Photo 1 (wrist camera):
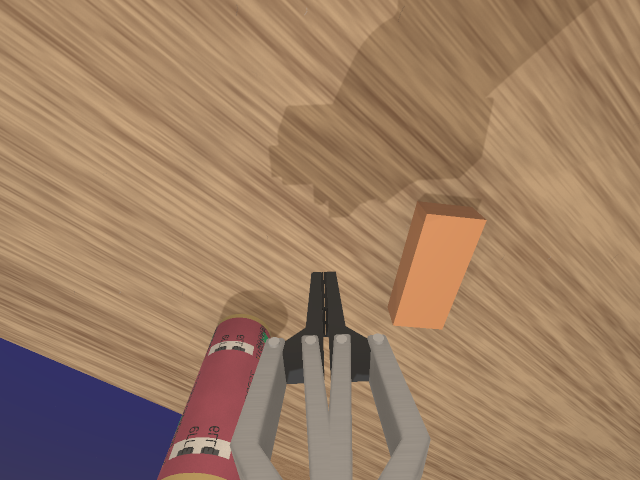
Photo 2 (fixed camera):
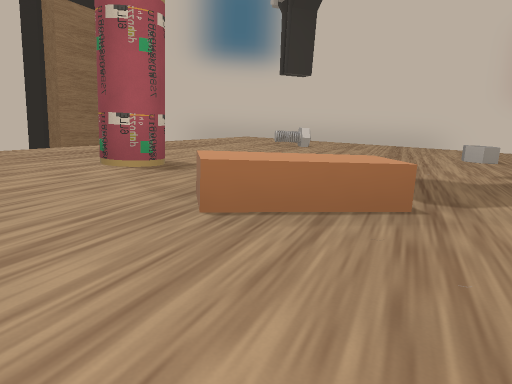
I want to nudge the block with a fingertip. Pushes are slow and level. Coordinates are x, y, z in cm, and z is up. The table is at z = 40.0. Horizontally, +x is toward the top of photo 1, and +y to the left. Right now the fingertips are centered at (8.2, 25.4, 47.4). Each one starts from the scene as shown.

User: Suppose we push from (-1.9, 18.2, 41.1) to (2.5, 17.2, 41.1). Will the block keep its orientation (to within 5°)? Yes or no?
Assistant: Yes

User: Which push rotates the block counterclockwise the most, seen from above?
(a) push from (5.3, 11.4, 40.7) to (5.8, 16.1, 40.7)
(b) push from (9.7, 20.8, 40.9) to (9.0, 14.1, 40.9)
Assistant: (a)

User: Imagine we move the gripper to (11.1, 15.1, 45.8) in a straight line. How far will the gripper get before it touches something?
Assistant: All the way
